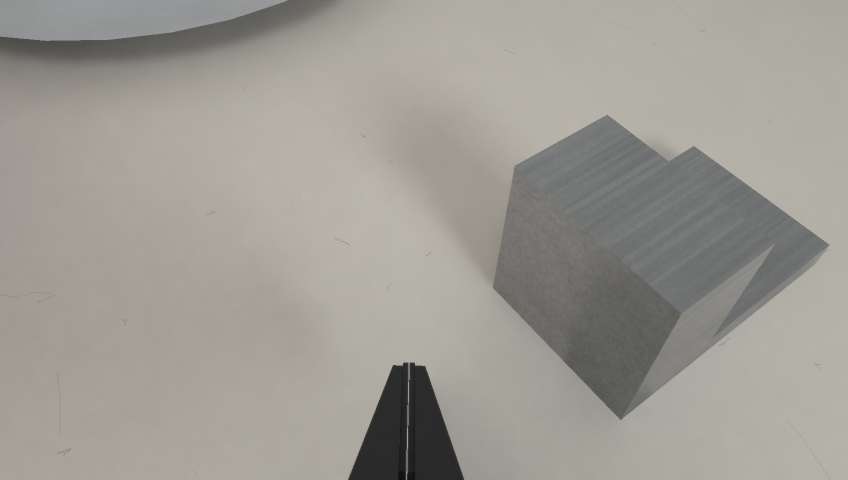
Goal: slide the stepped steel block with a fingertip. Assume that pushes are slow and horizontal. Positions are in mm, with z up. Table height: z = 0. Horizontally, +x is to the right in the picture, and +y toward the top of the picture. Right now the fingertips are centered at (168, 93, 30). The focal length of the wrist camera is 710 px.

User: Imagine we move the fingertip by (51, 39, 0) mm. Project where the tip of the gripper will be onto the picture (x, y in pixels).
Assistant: (619, 253)

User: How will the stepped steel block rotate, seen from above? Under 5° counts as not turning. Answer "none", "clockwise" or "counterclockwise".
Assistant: none

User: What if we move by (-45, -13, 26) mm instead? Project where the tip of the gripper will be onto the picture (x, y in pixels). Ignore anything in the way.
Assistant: (142, 395)

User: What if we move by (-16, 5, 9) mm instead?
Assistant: (332, 353)
